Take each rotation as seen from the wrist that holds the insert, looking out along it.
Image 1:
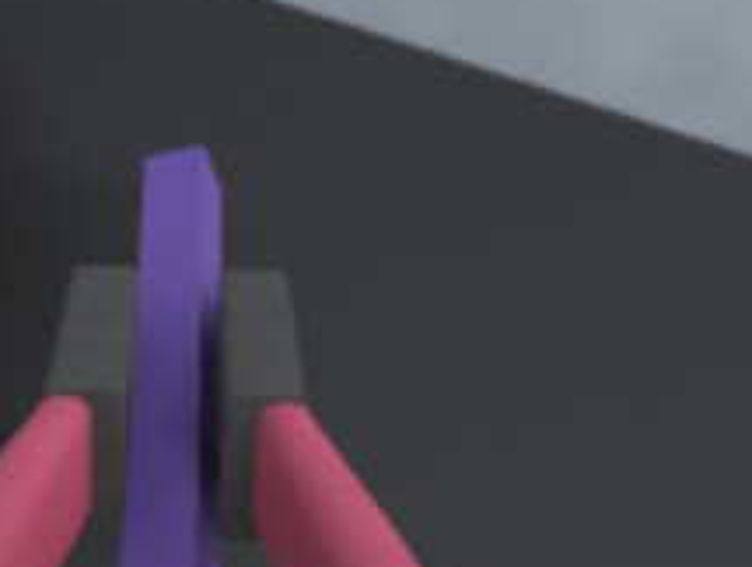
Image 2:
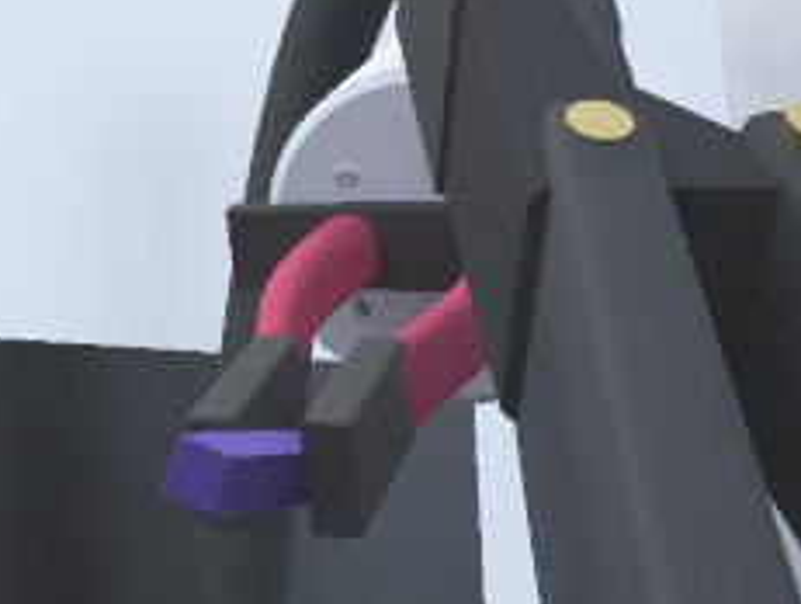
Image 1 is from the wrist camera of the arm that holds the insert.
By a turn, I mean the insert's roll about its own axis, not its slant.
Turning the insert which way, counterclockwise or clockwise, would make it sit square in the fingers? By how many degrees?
19° clockwise

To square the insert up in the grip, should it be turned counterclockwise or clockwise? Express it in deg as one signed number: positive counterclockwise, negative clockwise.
-19
